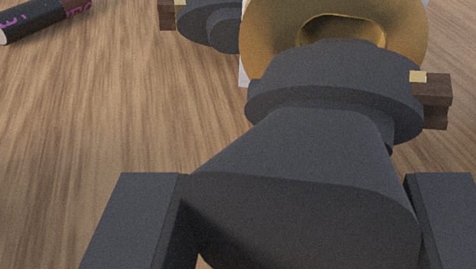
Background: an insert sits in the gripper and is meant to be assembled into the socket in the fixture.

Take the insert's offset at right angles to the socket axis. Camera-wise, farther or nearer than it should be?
Farther
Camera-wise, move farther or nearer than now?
Nearer
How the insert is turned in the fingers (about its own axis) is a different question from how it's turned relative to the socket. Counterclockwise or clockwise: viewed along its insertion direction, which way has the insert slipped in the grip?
It has slipped counterclockwise in the grip.
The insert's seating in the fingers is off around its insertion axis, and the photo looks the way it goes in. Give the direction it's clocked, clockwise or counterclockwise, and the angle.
counterclockwise, 5.3°
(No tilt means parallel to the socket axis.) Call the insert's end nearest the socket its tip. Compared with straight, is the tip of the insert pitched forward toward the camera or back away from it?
The tip is pitched back away from the camera.
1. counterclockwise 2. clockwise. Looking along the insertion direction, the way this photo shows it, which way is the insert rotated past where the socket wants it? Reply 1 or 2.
1
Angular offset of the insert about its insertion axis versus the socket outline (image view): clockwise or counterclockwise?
counterclockwise
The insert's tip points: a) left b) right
b
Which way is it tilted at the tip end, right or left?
right
